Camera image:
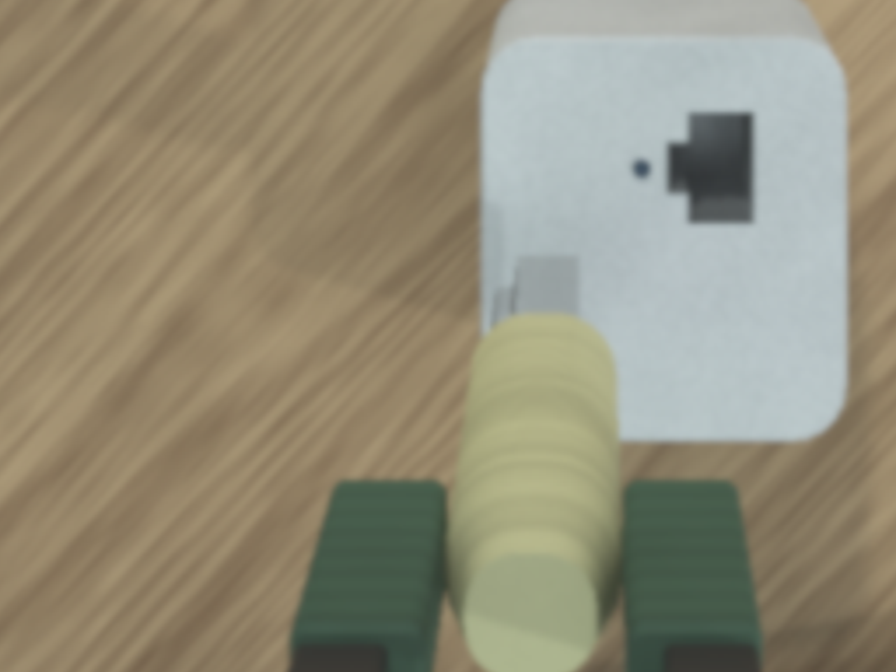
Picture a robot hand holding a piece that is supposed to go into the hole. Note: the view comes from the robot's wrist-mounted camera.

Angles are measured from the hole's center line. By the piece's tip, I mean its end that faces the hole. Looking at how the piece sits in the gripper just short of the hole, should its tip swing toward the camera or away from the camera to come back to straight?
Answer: Its tip should swing 1.7° away from the camera.
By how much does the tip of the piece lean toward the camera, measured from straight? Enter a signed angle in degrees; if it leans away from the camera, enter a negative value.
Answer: 1.7°
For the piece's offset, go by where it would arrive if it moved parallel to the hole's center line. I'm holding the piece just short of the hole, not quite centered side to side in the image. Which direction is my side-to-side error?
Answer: Leftward.
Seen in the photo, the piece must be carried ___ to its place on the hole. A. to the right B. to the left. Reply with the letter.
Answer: A
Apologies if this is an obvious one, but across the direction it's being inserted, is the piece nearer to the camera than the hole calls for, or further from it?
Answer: further
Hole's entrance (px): [721, 167]
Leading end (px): [548, 309]
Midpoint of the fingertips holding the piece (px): [535, 531]
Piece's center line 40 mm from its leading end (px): [535, 538]
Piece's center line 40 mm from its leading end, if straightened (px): [535, 523]
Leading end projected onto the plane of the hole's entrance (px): [549, 283]
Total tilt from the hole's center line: 1.7°
